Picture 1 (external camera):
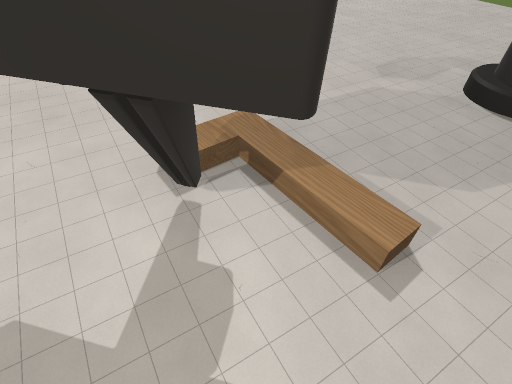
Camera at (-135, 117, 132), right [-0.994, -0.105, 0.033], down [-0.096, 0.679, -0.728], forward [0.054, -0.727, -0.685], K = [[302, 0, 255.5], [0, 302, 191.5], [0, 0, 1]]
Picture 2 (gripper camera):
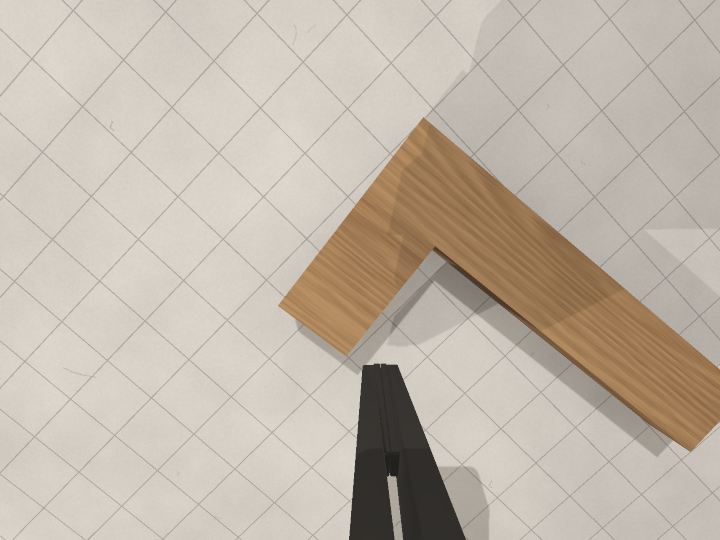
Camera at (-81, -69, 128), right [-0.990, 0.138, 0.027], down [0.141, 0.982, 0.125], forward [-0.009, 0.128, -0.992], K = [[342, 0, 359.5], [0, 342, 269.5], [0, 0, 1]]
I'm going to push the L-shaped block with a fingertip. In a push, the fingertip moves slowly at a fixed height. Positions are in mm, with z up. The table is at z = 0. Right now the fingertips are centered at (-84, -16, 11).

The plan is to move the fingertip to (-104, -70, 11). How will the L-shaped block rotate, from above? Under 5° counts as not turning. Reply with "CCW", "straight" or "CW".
CW

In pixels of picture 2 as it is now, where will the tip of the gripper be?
(415, 214)

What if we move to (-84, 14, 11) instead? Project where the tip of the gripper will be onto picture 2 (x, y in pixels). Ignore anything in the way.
(390, 448)

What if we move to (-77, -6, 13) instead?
(362, 404)

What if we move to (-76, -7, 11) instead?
(359, 400)
